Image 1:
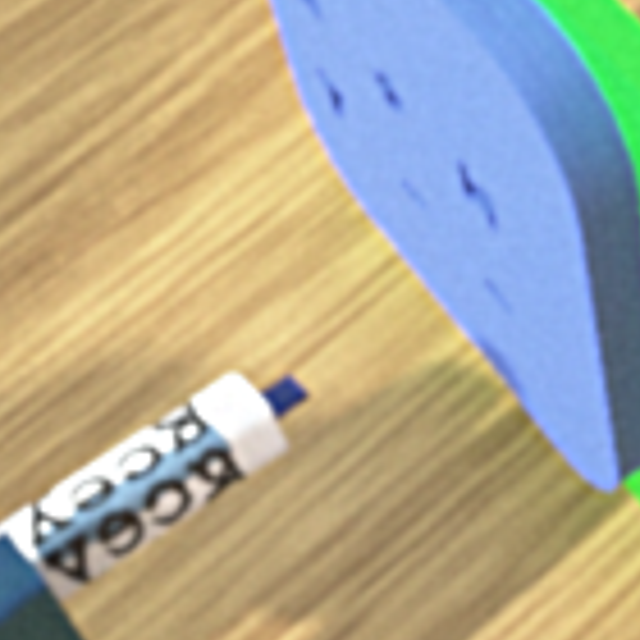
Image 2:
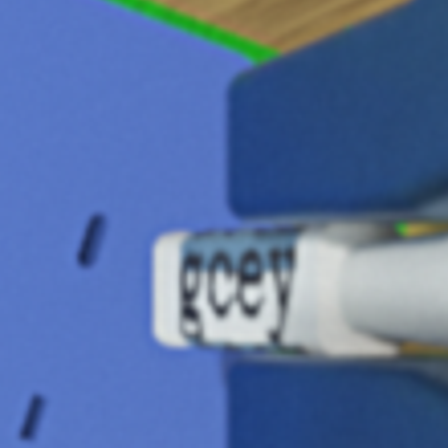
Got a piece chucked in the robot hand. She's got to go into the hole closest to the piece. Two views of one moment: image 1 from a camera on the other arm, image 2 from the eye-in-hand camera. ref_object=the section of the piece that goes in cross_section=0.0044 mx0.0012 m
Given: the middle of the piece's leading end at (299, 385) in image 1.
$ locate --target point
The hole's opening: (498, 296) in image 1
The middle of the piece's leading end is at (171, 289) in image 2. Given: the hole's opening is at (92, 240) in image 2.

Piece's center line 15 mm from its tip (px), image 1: (171, 470)
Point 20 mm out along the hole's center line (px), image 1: (327, 398)
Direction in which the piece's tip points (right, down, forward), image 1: [0.78, -0.55, 0.28]
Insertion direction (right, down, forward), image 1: [0.82, -0.51, 0.26]
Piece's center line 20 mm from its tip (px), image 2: (278, 289)
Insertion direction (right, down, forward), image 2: [-0.33, -0.06, 0.94]
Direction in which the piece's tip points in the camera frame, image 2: [-0.35, 0.00, 0.94]
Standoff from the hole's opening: 21.4 mm
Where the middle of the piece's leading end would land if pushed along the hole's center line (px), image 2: (83, 275)
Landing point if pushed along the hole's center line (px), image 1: (482, 278)

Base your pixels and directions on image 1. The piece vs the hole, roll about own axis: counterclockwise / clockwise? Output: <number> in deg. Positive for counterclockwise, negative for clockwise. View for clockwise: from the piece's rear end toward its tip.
+18

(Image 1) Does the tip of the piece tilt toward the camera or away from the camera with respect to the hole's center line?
Away

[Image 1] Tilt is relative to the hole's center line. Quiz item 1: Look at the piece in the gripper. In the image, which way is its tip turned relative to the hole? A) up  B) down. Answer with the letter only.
A

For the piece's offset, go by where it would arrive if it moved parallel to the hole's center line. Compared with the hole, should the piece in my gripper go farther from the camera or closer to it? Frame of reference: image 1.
It should go closer to the camera.

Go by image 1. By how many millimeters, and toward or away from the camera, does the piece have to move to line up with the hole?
1.9 mm toward the camera.
